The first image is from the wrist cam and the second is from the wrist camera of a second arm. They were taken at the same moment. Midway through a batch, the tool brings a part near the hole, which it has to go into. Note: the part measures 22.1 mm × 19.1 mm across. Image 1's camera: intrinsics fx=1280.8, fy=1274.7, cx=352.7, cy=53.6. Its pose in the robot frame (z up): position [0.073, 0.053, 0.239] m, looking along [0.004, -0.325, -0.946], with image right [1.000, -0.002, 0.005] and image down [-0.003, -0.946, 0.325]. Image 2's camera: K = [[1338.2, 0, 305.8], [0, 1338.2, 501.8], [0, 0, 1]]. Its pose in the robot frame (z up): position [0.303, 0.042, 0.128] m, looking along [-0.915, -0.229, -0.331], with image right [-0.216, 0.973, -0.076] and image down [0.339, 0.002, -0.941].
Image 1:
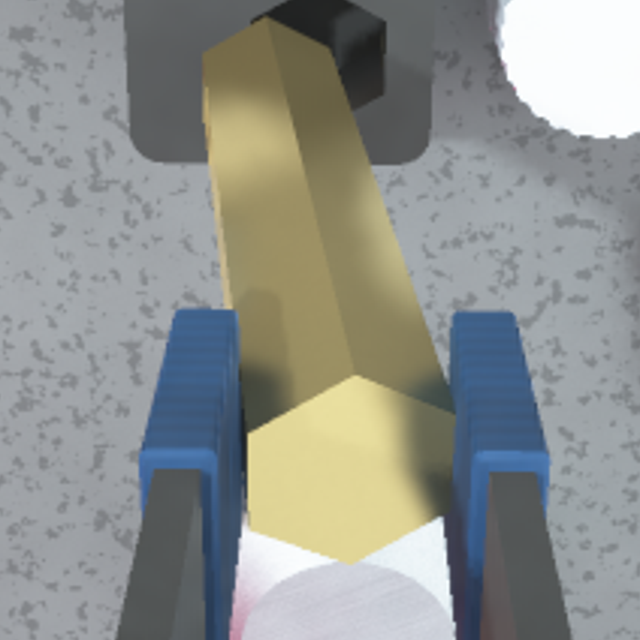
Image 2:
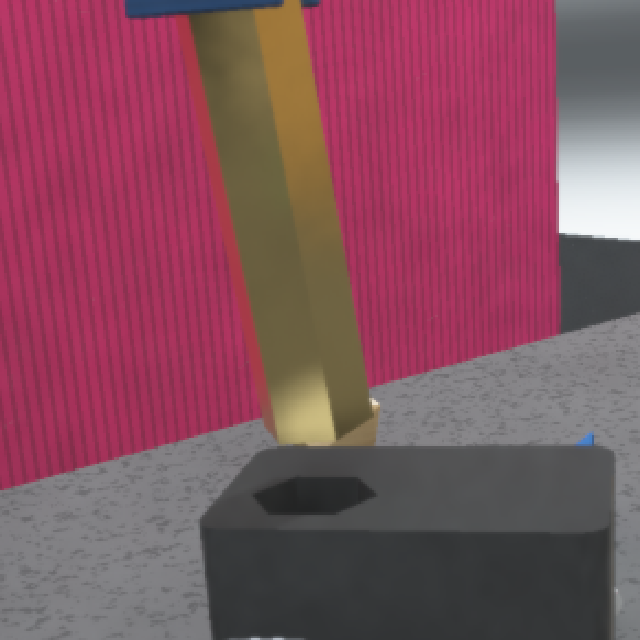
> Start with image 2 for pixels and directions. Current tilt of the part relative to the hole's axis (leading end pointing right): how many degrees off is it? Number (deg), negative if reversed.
+6.3
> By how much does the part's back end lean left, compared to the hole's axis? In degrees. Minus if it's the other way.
+6.3
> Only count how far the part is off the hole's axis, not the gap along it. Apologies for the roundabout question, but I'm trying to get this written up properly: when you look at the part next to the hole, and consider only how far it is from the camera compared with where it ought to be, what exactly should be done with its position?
Move it closer to the camera
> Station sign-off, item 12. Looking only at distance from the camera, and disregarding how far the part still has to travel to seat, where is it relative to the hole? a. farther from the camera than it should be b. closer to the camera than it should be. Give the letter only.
a
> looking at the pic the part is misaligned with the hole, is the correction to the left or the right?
to the left
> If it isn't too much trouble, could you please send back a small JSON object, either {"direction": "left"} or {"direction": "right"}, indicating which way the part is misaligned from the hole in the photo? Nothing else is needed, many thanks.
{"direction": "right"}
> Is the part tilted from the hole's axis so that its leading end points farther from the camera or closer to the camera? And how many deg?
Farther, 7.3 degrees
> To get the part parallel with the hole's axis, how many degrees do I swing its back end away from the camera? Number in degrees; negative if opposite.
+7.3
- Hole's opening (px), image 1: [318, 57]
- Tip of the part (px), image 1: [266, 84]
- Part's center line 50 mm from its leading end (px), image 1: [306, 262]
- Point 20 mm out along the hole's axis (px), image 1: [315, 102]
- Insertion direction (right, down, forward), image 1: [-0.01, -0.32, 0.95]
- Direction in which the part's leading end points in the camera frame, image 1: [-0.15, -0.39, 0.91]
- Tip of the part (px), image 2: [318, 421]
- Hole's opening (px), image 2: [314, 494]
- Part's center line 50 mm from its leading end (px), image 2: [267, 165]
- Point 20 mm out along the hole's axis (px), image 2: [306, 393]
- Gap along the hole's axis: 12.4 mm
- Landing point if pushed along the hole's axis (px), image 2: [322, 482]
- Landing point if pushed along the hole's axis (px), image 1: [271, 57]
